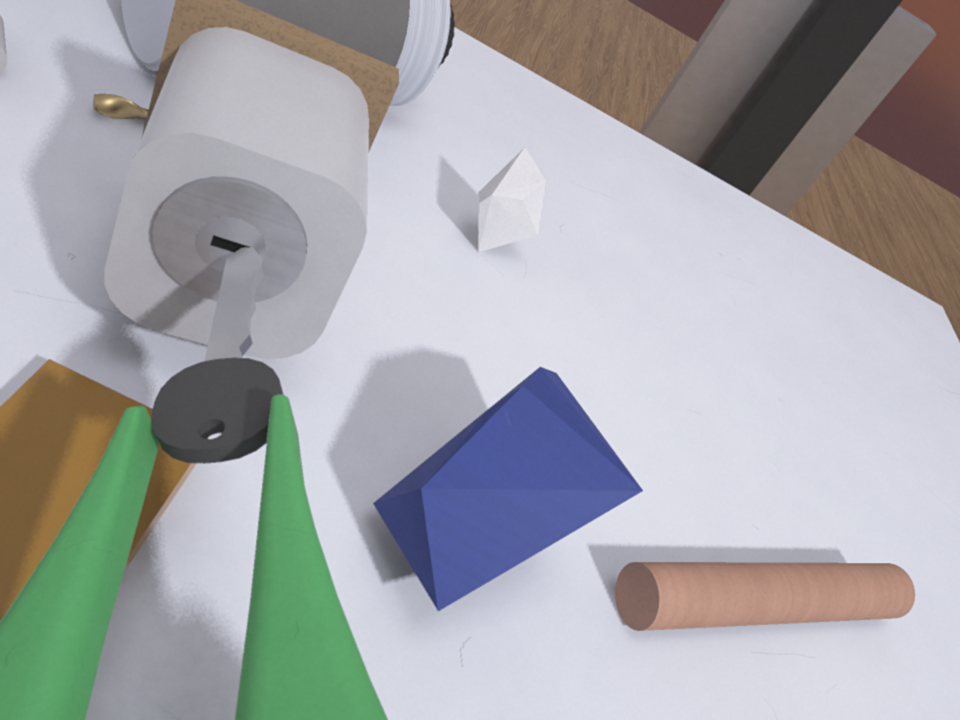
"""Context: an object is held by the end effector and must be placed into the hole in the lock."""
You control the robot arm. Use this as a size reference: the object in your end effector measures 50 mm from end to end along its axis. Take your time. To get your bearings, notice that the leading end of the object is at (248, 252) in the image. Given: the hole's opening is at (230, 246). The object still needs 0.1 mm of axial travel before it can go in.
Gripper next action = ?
Roll the object 28° clockwise, as seen from its rear end. Shift the object 3 mm left. Then push it straight in.
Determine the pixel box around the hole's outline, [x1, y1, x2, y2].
[209, 234, 251, 257]
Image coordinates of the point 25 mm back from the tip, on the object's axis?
(232, 340)
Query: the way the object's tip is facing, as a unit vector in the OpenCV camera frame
[-0.09, -0.68, 0.73]
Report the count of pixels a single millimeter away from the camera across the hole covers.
4.3
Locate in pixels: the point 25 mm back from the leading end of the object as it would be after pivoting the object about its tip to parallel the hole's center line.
(232, 340)
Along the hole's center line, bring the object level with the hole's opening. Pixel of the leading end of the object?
(248, 251)
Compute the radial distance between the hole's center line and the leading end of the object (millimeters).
3
